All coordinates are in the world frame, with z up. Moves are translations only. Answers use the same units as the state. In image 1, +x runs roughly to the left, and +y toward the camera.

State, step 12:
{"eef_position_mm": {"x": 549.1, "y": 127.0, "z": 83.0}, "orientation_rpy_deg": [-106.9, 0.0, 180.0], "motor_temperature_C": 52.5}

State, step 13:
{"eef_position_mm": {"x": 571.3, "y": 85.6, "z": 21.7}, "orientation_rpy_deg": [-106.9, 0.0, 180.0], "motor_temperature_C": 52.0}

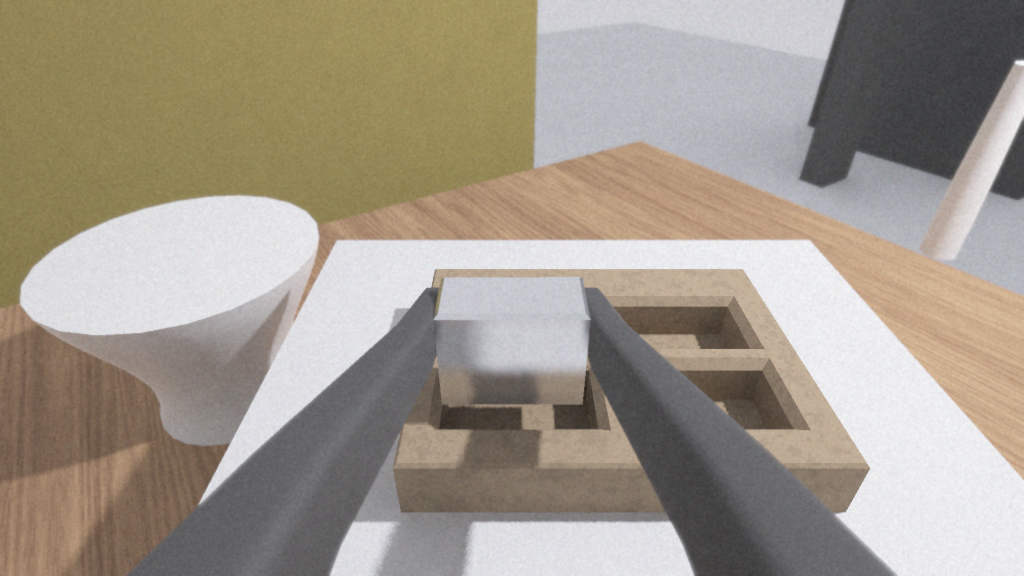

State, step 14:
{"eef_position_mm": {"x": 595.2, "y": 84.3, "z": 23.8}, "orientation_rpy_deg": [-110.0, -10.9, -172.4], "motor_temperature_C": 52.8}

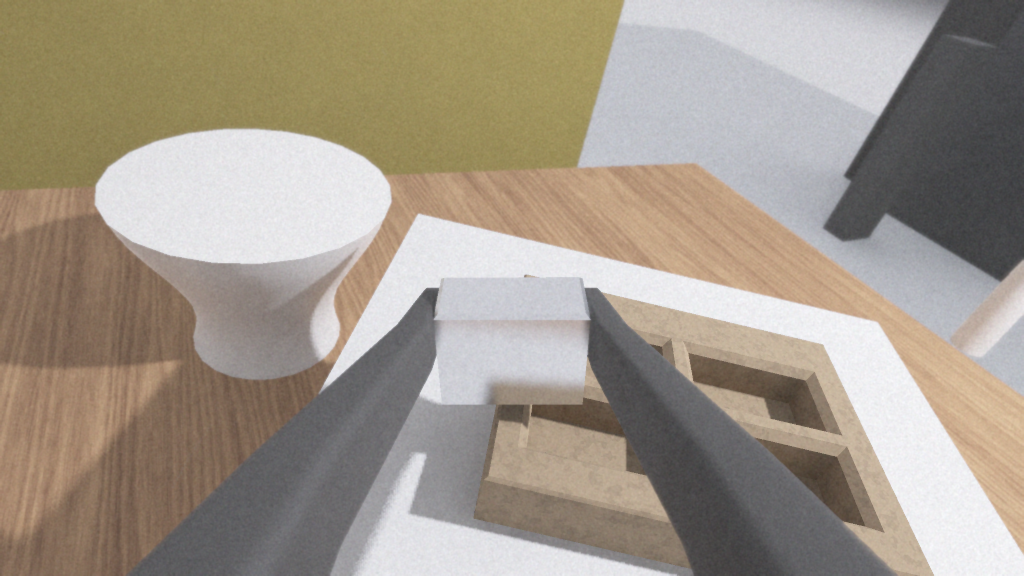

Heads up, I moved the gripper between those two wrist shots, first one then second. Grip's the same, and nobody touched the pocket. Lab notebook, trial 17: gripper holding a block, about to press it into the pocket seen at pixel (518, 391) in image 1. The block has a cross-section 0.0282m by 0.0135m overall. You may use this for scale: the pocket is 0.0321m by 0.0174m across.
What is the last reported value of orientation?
[-110.0, -10.9, -172.4]
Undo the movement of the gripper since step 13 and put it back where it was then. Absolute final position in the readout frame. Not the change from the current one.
{"x": 571.3, "y": 85.6, "z": 21.7}
